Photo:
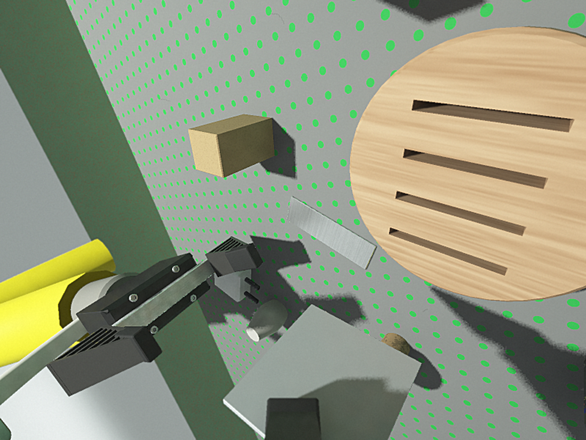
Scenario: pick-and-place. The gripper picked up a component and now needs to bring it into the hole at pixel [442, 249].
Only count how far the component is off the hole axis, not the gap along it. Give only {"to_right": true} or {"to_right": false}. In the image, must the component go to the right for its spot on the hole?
{"to_right": true}
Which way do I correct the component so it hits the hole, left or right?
right
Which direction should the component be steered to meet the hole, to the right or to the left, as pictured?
It should be steered to the right.
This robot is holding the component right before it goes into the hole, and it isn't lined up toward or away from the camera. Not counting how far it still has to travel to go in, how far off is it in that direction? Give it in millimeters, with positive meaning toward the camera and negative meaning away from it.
-23.3 mm
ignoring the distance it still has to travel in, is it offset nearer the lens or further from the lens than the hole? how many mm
further from the lens, 23.3 mm
